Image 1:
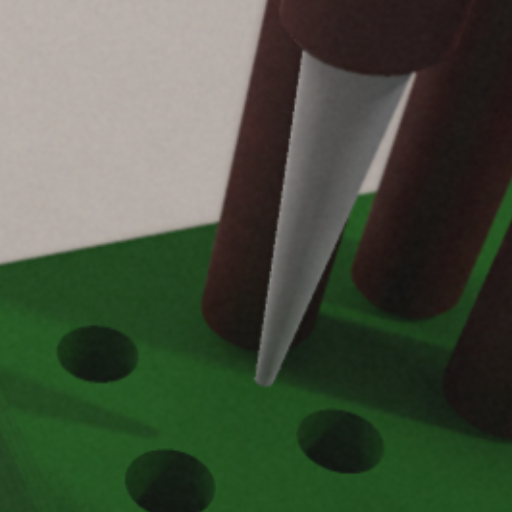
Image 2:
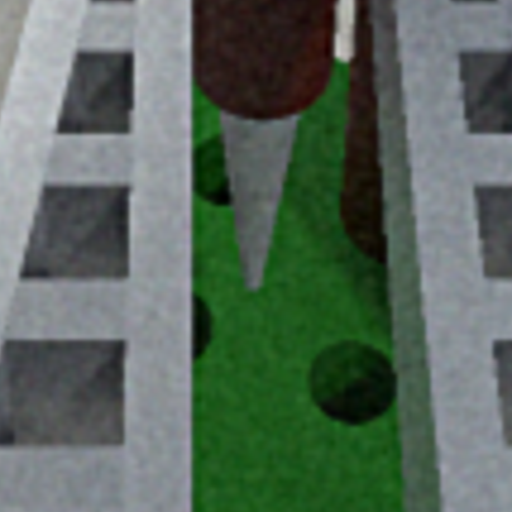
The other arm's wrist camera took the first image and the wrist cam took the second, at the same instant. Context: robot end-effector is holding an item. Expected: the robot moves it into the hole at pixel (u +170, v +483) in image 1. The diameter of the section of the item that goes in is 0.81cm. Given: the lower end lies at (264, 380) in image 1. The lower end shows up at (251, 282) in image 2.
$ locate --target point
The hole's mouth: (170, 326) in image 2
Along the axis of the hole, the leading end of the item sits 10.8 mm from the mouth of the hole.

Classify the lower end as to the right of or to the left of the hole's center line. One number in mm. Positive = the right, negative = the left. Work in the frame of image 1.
6.0

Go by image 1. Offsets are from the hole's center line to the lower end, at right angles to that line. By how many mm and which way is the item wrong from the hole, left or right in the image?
6.0 mm right

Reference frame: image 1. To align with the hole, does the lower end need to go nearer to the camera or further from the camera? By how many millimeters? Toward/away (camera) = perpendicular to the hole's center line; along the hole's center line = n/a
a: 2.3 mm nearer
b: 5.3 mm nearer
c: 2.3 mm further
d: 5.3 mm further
b

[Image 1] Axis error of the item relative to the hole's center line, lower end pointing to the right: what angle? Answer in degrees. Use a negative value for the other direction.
0
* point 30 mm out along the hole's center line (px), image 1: (226, 229)
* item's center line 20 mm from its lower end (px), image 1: (317, 196)
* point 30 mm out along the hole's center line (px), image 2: (167, 146)
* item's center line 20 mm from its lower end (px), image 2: (257, 158)
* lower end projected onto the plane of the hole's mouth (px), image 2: (250, 343)
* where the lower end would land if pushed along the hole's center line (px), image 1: (241, 458)
